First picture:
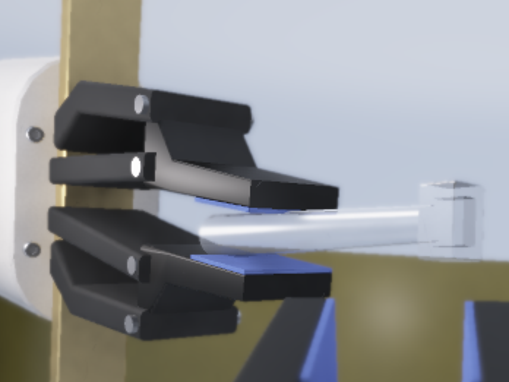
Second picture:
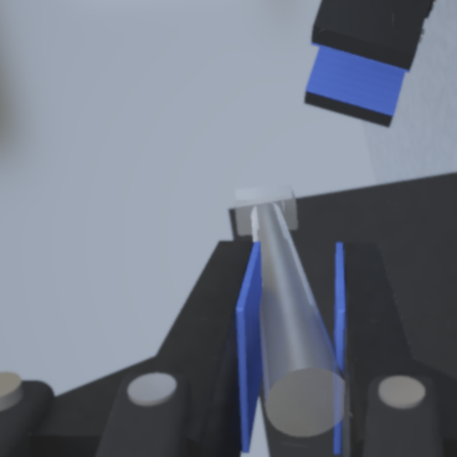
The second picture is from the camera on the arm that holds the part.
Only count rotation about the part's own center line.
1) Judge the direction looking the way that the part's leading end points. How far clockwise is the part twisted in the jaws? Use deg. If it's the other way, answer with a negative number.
-4

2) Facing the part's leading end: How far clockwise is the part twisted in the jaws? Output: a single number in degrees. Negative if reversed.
+4

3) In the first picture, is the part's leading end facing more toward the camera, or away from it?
Toward

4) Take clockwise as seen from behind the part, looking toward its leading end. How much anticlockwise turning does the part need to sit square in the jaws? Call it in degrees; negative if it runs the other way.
-4
